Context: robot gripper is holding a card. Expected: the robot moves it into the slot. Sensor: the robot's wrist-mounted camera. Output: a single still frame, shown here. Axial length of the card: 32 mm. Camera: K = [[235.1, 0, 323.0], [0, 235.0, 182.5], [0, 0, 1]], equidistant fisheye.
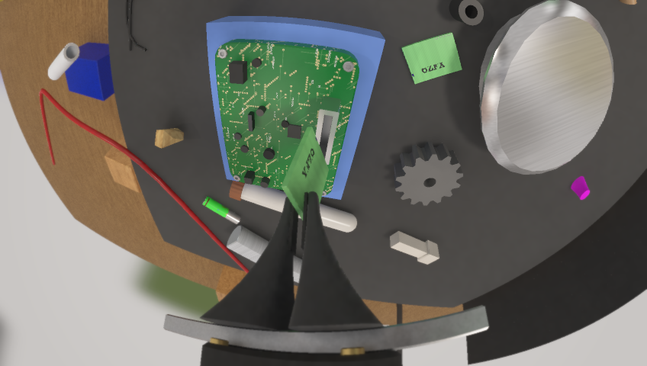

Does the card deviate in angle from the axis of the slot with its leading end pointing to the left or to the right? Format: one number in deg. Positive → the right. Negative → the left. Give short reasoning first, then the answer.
Leading end at [318, 149]
30 mm back along its center line: [299, 205]
If it were straight, that would be at [307, 203]
The difference has a component of 7.6 px to the left
At about 2.94 px/mm, that's 7.6 / 2.94 = 2.6 mm
Its back end leans asin(2.6 / 30) = 5° that way, so its leading end points to the right
Final answer: 5
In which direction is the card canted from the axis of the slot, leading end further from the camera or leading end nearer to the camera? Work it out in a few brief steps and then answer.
Leading end at [318, 149]
30 mm back along its center line: [299, 205]
If it were straight, that would be at [307, 203]
The difference has a component of 3.7 px further from the camera
At about 1.81 px/mm, that's 3.7 / 1.81 = 2.0 mm
Its back end leans asin(2.0 / 30) = 4° that way, so its leading end points nearer to the camera
Final answer: Nearer
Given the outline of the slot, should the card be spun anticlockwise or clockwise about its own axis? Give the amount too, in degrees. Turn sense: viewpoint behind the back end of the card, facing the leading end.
Clockwise, 25 deg
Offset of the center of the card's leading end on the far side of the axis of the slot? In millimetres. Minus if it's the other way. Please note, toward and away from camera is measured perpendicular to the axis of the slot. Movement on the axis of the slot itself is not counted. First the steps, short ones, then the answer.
Leading end at [318, 149], slot at [324, 139]
Gap along the axis ≈ 9.9 mm
Pushed straight in, it lands at [321, 136]
Its miss has a component of 2.1 px nearer to the camera
Scale that way ≈ 1.77 px/mm
Offset = 2.1 / 1.77 = 1.2 mm
Final answer: -1.2
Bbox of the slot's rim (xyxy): [317, 114, 332, 160]
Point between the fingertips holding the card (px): [302, 196]
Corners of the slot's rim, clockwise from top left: [324, 114], [332, 116], [324, 160], [317, 159]
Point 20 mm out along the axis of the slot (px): [319, 167]
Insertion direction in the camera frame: [0.11, -0.71, 0.70]
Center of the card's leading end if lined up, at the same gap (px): [322, 152]
